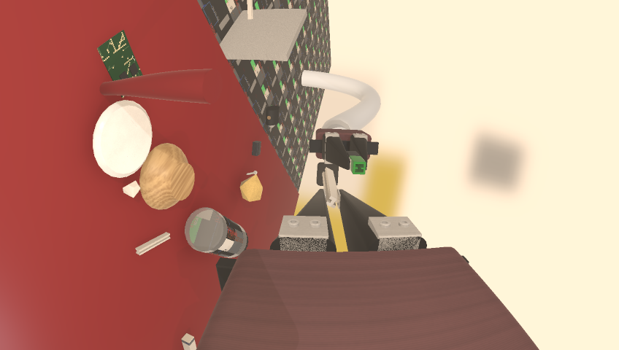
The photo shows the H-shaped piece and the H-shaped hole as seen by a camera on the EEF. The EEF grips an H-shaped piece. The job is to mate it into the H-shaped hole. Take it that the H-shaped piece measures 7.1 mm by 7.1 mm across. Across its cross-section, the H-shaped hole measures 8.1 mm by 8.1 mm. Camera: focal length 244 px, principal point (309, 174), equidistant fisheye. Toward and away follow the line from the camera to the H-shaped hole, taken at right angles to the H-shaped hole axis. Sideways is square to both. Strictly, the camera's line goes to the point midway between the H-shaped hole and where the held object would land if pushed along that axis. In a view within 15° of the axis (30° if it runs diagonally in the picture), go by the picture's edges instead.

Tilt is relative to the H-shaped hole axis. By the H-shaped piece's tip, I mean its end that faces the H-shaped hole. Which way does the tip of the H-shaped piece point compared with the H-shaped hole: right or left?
Right
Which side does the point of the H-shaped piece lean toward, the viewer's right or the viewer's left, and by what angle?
The viewer's right, 2°
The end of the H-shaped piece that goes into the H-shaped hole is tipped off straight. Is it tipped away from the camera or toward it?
toward
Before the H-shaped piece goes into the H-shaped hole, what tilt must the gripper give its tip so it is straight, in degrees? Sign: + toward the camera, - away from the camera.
-4°
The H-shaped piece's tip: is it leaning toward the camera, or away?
toward
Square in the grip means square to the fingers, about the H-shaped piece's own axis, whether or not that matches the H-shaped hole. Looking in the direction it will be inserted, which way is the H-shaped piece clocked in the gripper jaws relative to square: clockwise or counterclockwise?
Clockwise
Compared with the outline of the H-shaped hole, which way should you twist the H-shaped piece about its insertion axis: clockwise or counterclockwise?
Twist it counterclockwise.
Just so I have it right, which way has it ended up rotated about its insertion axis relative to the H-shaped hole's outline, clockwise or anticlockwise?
Clockwise
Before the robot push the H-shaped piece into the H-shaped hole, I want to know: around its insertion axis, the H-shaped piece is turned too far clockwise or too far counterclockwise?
Too far clockwise
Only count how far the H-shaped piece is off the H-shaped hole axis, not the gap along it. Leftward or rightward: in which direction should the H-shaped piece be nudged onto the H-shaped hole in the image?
Rightward
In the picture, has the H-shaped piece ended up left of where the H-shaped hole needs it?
Yes
